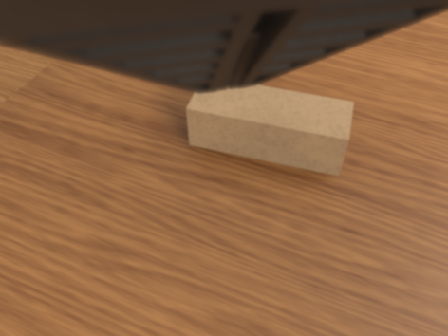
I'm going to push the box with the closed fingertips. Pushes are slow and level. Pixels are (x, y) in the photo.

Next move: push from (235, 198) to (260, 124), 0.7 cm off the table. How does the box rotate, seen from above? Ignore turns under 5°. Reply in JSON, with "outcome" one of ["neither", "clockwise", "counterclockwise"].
{"outcome": "clockwise"}
